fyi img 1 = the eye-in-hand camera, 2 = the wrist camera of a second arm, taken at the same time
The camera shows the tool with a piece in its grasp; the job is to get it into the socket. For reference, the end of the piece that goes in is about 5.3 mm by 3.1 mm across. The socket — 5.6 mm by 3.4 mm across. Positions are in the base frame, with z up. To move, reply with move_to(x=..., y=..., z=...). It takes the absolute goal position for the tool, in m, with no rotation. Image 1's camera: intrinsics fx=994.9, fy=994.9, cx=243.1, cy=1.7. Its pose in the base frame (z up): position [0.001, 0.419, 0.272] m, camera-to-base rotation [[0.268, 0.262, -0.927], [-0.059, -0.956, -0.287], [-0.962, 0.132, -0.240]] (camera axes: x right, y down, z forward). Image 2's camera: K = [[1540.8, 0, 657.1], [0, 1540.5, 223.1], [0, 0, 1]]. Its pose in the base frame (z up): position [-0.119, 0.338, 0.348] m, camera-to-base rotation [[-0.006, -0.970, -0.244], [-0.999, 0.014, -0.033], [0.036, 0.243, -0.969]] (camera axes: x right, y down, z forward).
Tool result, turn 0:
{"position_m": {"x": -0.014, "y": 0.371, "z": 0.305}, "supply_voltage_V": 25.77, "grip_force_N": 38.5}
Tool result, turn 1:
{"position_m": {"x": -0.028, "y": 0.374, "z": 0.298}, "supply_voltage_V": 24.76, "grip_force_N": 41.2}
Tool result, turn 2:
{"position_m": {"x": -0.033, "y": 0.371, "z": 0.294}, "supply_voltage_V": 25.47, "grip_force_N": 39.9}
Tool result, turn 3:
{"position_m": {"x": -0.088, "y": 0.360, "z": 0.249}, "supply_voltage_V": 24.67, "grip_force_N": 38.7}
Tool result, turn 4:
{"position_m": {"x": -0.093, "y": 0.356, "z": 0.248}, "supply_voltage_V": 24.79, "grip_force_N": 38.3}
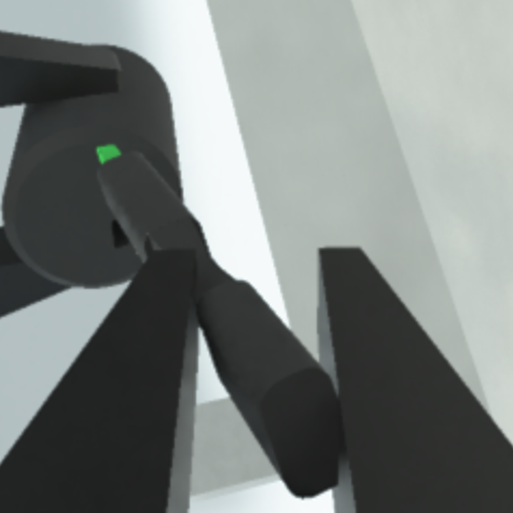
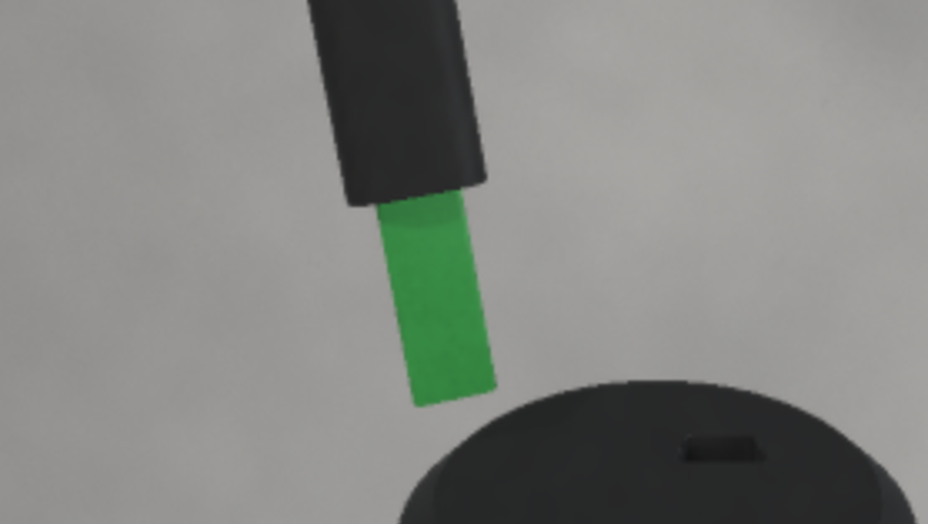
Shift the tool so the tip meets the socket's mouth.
move_to(x=-0.097, y=0.339, z=0.247)

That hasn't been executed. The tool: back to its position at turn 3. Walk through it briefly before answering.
Now at {"x": -0.093, "y": 0.356, "z": 0.248}
Move by {"x": 0.005, "y": 0.004, "z": 0.001}
x: -0.093 + 0.005 = -0.088
y: 0.356 + 0.004 = 0.360
z: 0.248 + 0.001 = 0.249
Final answer: move_to(x=-0.088, y=0.360, z=0.249)

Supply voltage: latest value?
24.79 V
